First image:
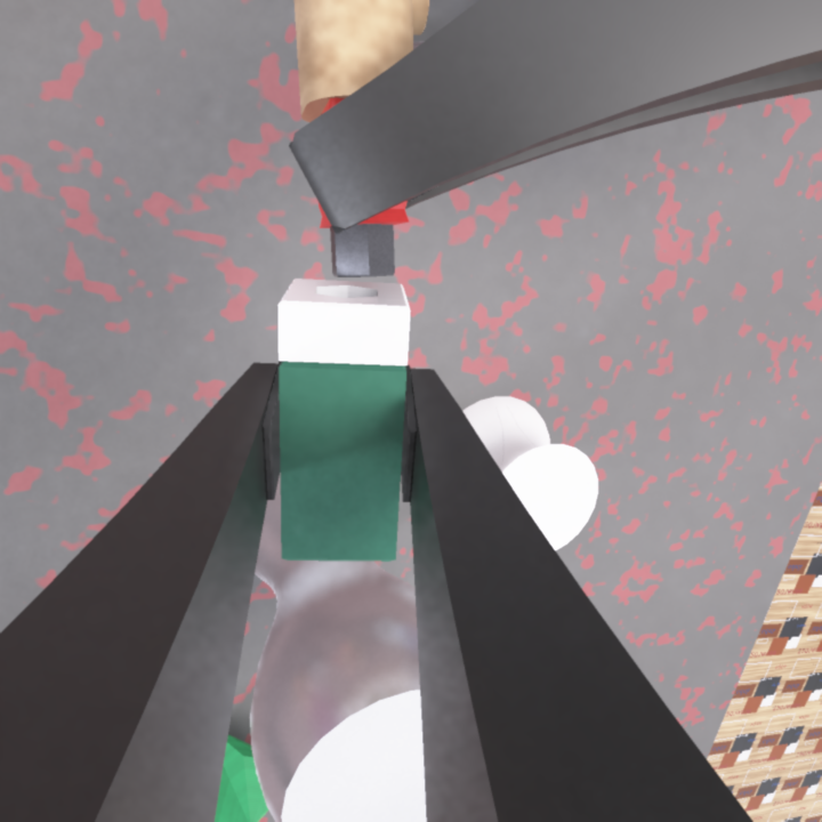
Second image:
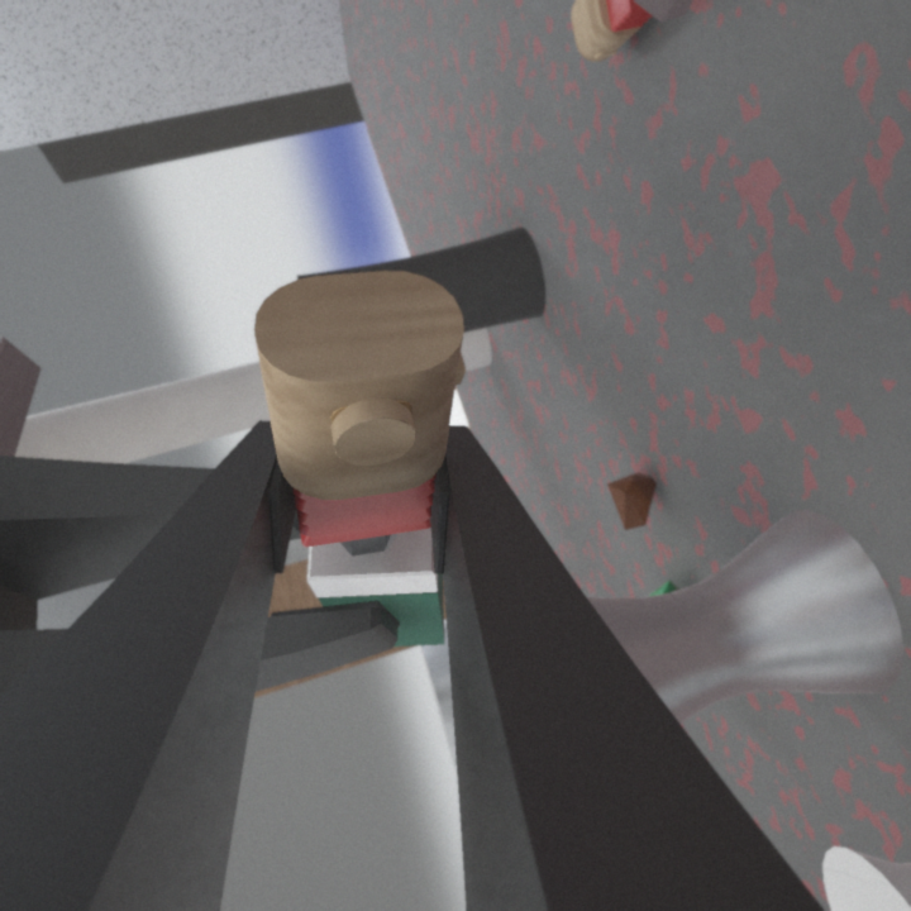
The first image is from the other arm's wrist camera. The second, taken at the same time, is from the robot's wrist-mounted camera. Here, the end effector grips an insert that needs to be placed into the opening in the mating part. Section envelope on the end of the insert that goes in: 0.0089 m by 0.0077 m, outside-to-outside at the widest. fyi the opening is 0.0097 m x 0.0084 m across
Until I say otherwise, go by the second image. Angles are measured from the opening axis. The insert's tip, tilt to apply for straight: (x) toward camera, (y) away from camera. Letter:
y
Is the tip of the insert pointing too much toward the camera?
Yes
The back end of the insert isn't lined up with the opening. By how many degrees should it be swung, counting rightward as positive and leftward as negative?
-8°
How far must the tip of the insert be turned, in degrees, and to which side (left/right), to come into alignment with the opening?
8 degrees, right
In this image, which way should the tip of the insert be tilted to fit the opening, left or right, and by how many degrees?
Right, 8 degrees
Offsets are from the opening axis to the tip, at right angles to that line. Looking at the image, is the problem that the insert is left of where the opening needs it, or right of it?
It's left of it.
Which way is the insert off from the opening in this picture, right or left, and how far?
Left, 1.4 mm
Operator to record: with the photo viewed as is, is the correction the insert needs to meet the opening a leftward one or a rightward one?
Rightward
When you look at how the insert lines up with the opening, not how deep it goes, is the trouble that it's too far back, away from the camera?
No
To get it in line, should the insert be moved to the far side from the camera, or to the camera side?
To the far side from the camera, 1.9 mm.
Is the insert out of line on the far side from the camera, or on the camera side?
On the camera side, 1.9 mm.
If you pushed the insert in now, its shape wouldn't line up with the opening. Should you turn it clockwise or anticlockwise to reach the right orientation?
Turn it clockwise.
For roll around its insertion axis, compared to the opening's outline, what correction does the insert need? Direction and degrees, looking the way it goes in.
Clockwise 10°
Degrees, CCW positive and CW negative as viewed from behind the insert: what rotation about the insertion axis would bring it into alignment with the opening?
-10°
